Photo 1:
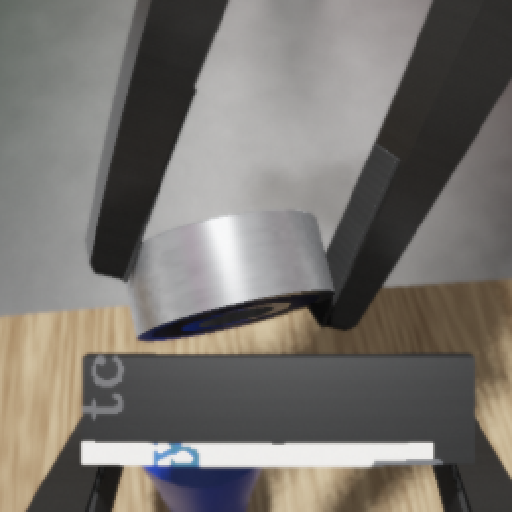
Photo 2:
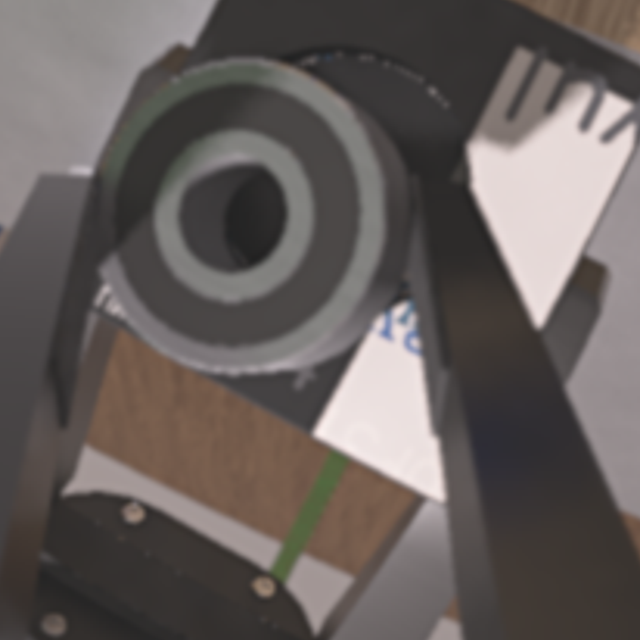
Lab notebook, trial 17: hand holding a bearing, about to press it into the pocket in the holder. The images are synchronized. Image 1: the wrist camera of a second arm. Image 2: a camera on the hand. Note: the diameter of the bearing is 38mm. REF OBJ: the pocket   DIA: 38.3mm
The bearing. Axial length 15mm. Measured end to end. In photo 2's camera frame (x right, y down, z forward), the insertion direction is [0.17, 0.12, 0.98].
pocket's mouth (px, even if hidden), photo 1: (257, 362)
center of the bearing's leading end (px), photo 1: (236, 317)
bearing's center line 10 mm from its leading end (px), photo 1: (224, 265)
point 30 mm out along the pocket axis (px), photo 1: (258, 212)
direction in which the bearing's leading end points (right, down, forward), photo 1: [0.23, 0.97, -0.08]
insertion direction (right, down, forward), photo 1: [0.00, 1.00, -0.07]
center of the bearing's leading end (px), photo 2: (273, 224)
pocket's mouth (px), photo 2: (333, 183)
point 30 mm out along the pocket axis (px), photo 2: (307, 184)
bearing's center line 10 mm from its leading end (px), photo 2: (246, 218)
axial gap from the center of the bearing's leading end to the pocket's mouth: 8.1 mm
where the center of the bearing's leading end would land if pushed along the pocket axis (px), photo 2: (282, 222)
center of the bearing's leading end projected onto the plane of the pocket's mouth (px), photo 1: (236, 360)

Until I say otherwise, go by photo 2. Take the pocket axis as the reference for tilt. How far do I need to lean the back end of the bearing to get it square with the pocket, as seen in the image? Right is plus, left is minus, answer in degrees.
11°

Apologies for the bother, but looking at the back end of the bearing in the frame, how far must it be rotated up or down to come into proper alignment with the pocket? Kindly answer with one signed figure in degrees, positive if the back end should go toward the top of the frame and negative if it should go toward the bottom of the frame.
-7°

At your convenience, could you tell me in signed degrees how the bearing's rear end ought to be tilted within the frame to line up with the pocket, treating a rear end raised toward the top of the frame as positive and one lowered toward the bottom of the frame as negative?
-7°

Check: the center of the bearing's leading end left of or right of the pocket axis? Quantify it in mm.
7.1 mm left

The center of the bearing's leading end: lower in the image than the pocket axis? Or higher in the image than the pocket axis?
lower

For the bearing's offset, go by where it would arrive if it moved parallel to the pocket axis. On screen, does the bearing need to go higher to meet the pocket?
Yes

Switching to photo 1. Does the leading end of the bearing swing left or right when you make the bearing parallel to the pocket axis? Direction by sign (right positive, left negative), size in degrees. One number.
-13

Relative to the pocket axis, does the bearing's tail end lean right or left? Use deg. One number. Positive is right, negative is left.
-13

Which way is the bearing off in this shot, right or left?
It's off to the left.

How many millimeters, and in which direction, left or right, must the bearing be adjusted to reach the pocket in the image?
4.1 mm, right
